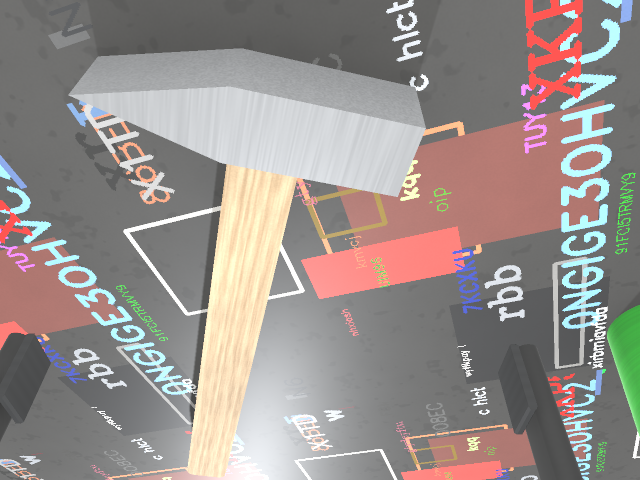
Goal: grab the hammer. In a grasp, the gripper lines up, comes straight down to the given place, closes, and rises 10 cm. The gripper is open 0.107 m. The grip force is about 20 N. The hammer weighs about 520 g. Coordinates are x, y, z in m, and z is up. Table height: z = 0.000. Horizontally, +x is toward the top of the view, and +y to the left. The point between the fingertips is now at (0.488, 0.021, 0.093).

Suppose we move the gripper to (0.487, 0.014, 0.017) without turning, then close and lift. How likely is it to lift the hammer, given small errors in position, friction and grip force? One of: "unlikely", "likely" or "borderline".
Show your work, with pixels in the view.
Open fingertips: (155, 166) and (470, 174)
Their height above the table: 0.017 m
Way in: clear.
The fingers overlap it by 0.009 m from their tips.
Width at the pads: 0.060 m
Once gripped, the pads press on it about 10° from head-on.
Weight: about 520 g
Center of mass: (272, 161), 0.018 m horizontally from the middle of where it's gripped
The pads can hold that.
Answer: likely
